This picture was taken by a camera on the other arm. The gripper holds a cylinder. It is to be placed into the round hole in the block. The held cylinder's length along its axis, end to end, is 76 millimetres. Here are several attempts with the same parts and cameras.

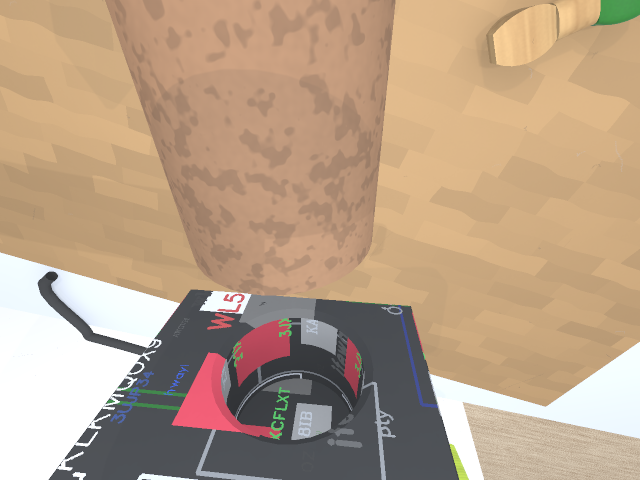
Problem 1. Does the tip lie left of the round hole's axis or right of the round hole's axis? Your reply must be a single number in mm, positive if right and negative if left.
-1.1
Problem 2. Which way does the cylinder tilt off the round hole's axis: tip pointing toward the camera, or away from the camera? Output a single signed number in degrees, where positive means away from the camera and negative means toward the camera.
8
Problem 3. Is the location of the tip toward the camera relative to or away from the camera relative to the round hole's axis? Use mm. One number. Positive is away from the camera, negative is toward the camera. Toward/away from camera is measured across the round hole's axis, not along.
2.0
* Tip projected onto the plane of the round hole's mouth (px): (288, 353)
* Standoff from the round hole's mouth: 25.3 mm

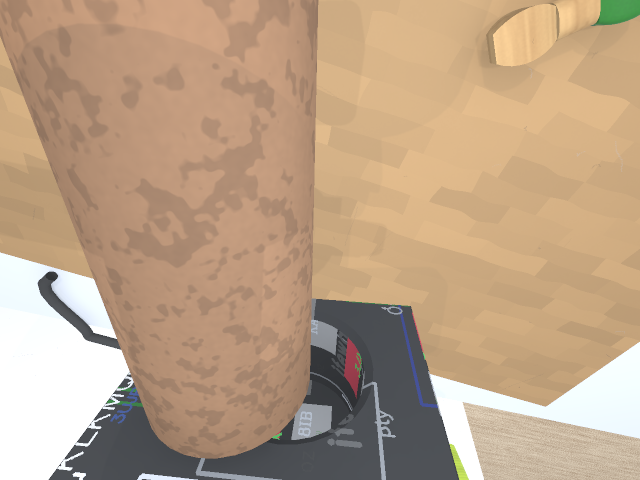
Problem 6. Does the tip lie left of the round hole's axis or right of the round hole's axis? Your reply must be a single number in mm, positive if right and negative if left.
-11.1
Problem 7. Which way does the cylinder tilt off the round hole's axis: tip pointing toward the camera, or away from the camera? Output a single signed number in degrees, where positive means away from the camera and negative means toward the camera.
0
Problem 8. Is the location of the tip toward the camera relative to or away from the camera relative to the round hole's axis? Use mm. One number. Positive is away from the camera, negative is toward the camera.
-2.3
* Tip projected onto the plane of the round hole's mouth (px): (234, 381)
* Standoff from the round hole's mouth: 0.2 mm

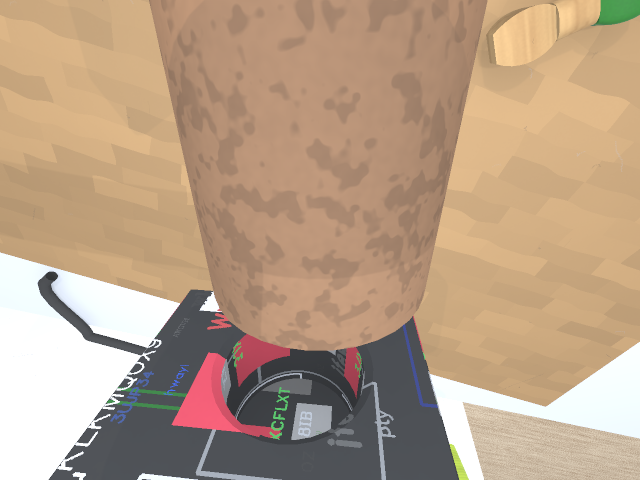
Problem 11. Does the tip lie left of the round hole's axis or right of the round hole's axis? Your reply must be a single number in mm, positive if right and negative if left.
3.9
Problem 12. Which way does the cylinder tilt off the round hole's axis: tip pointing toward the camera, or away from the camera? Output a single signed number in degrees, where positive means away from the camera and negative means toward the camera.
2
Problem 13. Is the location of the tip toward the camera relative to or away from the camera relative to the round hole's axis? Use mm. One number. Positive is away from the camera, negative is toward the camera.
-6.8
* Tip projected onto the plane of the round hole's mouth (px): (315, 393)
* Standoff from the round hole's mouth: 23.9 mm

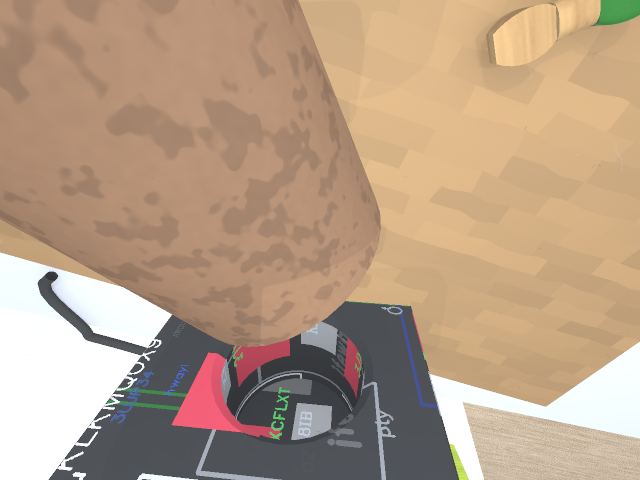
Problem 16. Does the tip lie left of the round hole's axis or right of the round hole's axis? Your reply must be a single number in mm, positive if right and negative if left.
-1.1
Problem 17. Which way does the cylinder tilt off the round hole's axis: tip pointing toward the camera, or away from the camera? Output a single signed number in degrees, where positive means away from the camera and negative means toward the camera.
20
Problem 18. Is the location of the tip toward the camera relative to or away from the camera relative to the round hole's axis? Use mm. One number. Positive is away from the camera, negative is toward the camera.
-5.5
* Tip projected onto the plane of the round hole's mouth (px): (288, 386)
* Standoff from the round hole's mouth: 27.9 mm

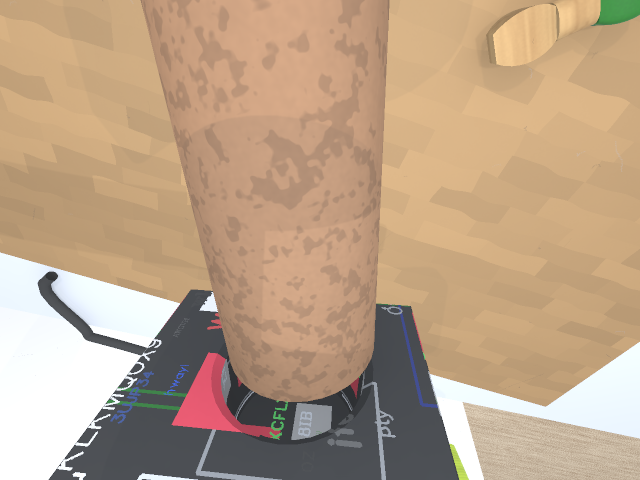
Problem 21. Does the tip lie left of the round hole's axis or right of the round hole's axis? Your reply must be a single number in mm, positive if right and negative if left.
1.8
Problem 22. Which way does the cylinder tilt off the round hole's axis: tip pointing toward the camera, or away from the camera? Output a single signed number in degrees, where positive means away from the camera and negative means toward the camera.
-2
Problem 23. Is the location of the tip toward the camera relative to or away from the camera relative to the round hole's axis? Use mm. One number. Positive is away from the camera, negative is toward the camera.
1.6
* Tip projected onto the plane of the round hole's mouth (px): (303, 354)
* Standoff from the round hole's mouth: 2.7 mm

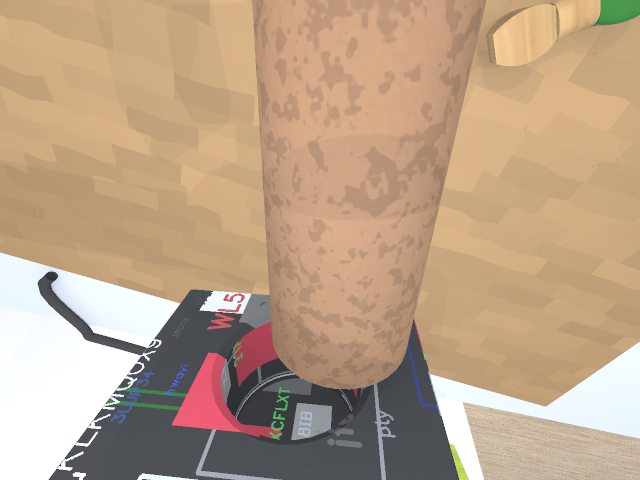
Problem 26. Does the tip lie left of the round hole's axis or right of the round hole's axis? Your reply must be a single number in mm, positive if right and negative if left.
8.7
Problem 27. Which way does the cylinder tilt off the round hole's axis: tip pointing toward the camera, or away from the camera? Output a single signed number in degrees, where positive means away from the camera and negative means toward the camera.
0
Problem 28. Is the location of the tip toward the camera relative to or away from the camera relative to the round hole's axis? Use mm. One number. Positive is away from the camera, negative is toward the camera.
5.6
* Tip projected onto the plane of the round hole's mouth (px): (337, 340)
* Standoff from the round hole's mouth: 1.2 mm

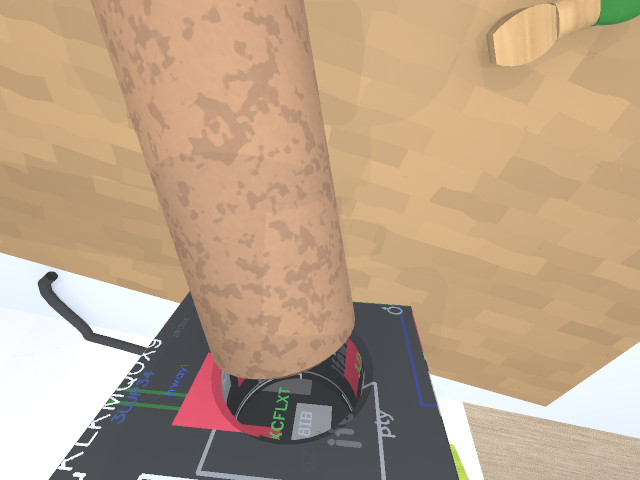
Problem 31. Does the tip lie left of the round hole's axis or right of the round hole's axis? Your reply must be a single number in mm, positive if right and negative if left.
-1.3
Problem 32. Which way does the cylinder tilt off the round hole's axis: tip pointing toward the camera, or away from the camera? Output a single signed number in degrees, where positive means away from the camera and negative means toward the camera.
-11
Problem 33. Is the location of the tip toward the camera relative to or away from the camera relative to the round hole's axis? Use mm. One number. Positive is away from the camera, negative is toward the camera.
2.5
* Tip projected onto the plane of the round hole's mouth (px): (286, 351)
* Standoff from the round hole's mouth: 4.7 mm

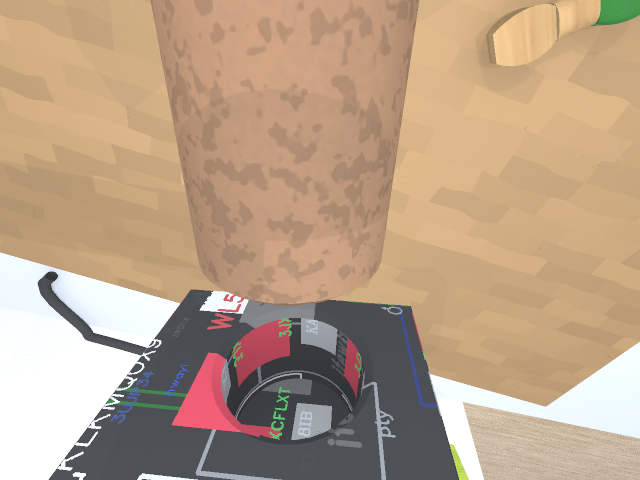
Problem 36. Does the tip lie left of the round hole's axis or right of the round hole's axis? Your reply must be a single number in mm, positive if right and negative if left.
0.0
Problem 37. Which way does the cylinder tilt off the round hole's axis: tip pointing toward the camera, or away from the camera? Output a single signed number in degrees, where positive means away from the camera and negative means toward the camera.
0
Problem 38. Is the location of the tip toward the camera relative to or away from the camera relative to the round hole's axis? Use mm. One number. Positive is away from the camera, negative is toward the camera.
0.0
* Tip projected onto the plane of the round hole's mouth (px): (294, 361)
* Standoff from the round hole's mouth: 23.5 mm
